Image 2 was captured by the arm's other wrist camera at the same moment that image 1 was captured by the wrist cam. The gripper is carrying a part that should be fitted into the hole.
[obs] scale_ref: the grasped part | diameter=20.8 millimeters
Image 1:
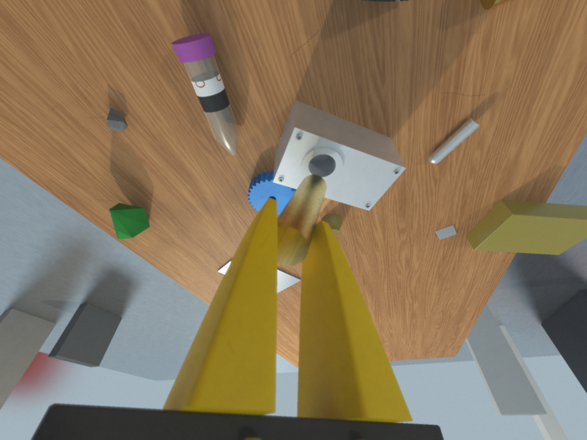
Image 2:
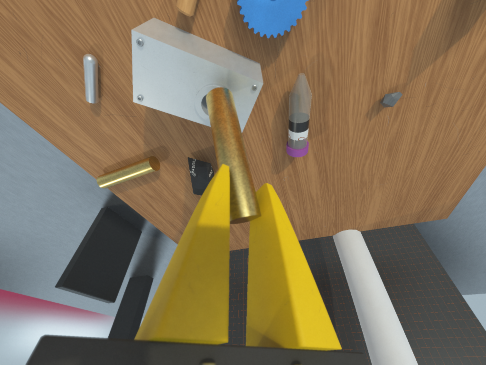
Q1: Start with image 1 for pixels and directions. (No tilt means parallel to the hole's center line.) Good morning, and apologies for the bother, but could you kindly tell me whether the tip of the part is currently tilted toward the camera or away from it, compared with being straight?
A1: Away
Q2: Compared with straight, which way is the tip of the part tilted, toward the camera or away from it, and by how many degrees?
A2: Away from the camera, 24°
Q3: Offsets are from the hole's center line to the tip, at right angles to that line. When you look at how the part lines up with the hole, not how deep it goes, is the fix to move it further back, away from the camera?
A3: No
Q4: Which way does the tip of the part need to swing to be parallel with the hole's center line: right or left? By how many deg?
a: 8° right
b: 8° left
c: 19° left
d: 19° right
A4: b
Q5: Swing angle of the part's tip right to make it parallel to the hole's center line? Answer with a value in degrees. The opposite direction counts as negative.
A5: -8
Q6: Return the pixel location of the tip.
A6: [313, 187]
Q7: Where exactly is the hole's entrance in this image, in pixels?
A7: [322, 166]
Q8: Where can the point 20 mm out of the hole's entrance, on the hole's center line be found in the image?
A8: [324, 182]
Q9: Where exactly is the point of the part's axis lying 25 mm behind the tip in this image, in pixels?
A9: [308, 197]
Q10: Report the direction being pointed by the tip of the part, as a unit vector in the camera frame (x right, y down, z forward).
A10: [0.21, -0.41, 0.89]
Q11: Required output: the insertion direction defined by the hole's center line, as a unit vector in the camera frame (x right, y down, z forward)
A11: [0.01, -0.74, 0.68]
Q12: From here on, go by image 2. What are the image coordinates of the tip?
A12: [219, 98]
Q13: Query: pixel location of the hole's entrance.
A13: [214, 105]
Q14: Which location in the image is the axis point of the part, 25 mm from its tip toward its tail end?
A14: [225, 125]
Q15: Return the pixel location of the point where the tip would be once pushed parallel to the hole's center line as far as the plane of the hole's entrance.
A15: [220, 91]
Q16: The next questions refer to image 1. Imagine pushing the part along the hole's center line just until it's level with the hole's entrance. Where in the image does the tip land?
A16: [312, 178]
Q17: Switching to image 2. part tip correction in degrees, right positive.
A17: 17
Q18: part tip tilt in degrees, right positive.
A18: -17
